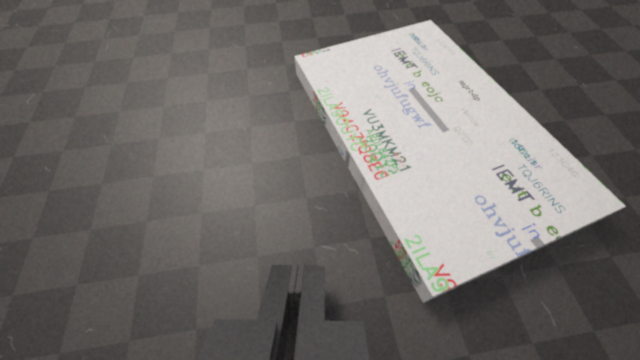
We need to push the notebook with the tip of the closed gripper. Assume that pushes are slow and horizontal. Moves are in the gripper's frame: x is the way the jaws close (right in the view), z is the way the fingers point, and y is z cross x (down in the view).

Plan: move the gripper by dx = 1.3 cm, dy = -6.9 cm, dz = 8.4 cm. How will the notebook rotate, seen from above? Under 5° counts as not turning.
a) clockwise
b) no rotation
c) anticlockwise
a

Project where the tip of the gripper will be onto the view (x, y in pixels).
(330, 89)

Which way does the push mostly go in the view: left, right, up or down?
up

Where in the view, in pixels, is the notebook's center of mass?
(427, 126)
